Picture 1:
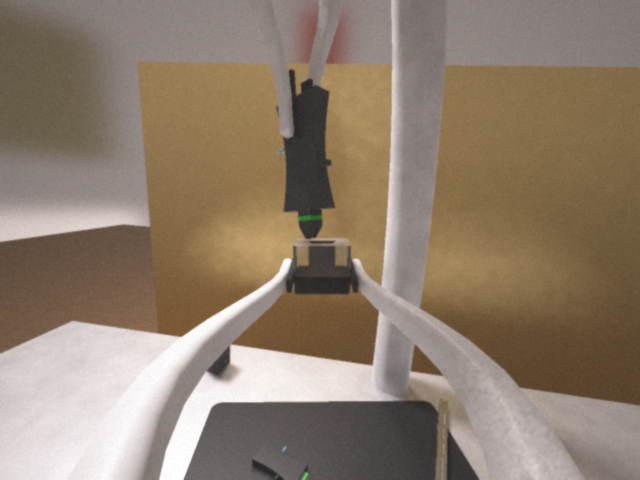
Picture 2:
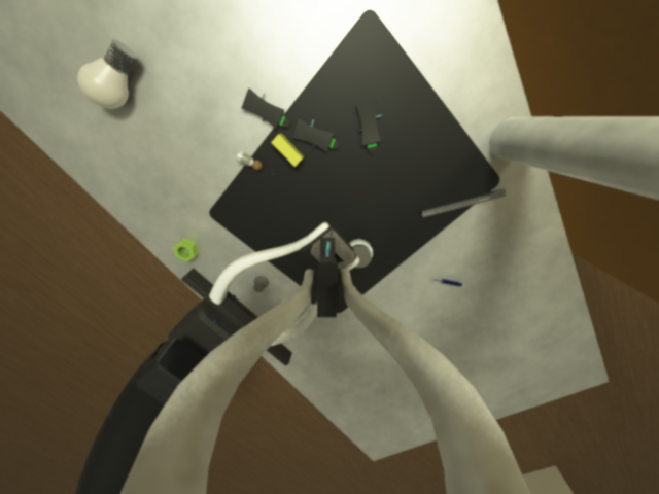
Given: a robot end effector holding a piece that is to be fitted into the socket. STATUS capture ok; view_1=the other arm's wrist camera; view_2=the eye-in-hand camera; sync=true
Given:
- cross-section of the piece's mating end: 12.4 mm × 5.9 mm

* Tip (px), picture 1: (309, 238)
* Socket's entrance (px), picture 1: (322, 241)
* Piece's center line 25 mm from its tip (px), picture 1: (306, 187)
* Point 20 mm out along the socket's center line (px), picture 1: (322, 200)
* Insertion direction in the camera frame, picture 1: [0.00, 0.98, 0.22]
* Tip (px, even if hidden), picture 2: (327, 252)
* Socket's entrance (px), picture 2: (333, 257)
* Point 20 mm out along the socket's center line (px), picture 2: (332, 270)
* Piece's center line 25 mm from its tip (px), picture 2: (327, 263)
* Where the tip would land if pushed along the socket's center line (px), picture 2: (327, 251)
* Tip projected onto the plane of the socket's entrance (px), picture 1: (309, 241)
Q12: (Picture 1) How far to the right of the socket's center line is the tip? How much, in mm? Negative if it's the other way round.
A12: -6.0
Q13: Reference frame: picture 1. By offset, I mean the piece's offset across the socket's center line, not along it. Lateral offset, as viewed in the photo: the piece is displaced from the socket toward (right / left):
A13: Left
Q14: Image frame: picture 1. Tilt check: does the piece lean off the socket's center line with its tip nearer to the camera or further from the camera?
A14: Nearer
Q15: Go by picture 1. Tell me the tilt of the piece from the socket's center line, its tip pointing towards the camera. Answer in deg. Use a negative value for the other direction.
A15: 7
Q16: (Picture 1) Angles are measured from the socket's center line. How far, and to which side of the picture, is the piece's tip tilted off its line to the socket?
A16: 3° to the right
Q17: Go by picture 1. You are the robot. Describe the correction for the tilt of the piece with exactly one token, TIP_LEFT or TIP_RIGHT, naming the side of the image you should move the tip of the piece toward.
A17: TIP_LEFT
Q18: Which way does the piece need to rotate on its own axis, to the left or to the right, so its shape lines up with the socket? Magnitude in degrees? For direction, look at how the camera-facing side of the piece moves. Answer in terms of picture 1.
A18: 43° right
